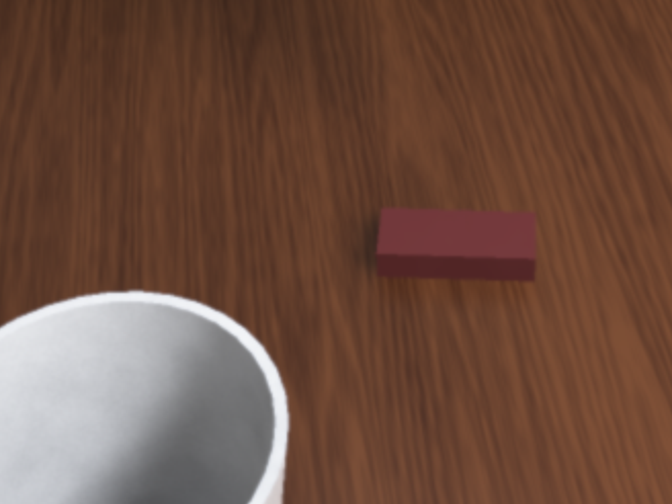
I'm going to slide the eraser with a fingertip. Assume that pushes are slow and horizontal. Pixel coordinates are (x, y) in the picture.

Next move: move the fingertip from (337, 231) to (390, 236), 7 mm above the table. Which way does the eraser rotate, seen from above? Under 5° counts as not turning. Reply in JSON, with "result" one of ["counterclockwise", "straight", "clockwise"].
{"result": "straight"}

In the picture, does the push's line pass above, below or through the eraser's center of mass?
Through it

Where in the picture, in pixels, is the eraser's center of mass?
(457, 244)

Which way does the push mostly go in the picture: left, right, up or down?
right
